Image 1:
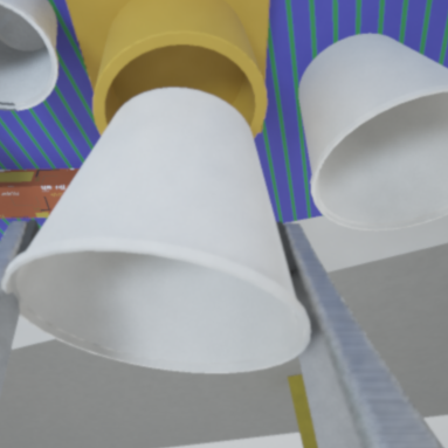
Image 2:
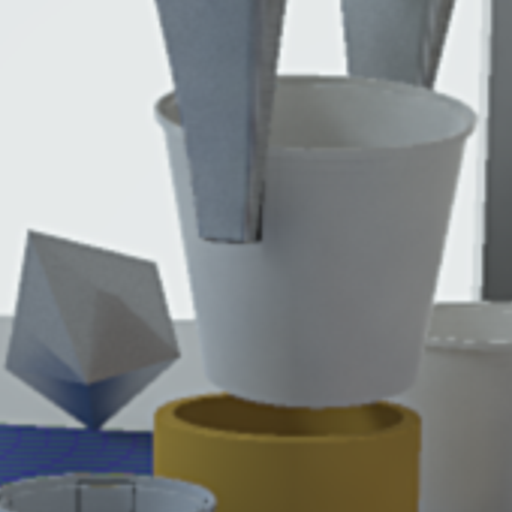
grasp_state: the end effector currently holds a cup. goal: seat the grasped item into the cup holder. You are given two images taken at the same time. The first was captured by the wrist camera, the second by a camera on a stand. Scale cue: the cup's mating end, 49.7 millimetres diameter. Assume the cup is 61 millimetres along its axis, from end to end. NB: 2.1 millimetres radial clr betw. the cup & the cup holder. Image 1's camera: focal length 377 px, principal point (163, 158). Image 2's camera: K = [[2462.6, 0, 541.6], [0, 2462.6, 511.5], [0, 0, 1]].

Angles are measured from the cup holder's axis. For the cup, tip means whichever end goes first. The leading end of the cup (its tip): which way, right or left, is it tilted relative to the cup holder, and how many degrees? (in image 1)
Right, 8.9°

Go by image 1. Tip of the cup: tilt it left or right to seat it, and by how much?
Left by 8.9°

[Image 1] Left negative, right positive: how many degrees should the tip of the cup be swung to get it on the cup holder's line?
-8.9°

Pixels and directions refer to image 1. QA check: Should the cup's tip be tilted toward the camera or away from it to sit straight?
The tip should be tilted 3.4° away from the camera.

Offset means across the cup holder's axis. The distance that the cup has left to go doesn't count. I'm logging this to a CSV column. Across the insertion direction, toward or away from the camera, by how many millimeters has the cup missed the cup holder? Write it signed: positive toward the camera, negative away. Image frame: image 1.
-6

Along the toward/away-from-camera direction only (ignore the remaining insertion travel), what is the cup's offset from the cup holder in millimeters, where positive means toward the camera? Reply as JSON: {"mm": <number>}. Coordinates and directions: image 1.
{"mm": -6}
